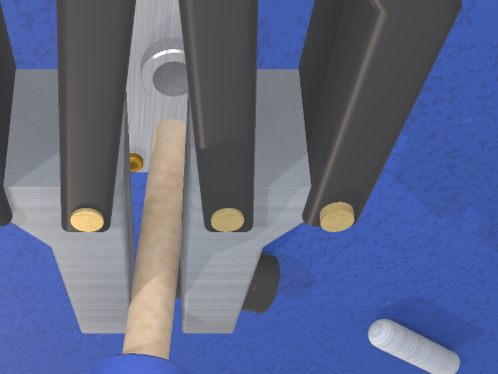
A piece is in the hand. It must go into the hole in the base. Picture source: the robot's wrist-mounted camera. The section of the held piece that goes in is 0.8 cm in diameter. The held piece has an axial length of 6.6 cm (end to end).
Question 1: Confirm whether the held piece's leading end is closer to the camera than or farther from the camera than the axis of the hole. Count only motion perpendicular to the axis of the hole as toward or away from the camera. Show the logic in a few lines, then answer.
Leading end at [173, 133], hole at [173, 79]
Gap along the axis ≈ 13.1 mm
Pushed straight in, it lands at [173, 85]
Its miss has a component of 6.0 px farther from the camera
Scale that way ≈ 3.91 px/mm
Offset = 6.0 / 3.91 = 1.5 mm
So: Farther
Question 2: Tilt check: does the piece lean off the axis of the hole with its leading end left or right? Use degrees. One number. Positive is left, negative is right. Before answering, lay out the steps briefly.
Leading end at [173, 133]
50 mm back along its center line: [146, 345]
If it were straight, that would be at [176, 353]
The difference has a component of 29.3 px left
At about 5.75 px/mm, that's 29.3 / 5.75 = 5.1 mm
Its tail end leans asin(5.1 / 50) = 6° that way, so its leading end points right
So: -6
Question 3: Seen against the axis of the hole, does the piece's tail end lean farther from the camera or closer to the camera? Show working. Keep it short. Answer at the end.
Leading end at [173, 133]
50 mm back along its center line: [146, 345]
If it were straight, that would be at [176, 353]
The difference has a component of 6.1 px closer to the camera
At about 2.69 px/mm, that's 6.1 / 2.69 = 2.3 mm
Its tail end leans asin(2.3 / 50) = 3° that way, so its leading end points farther from the camera
So: Closer
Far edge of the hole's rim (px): [174, 96]
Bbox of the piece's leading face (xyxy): [156, 119, 191, 146]
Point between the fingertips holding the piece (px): [157, 284]
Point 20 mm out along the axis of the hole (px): [174, 154]
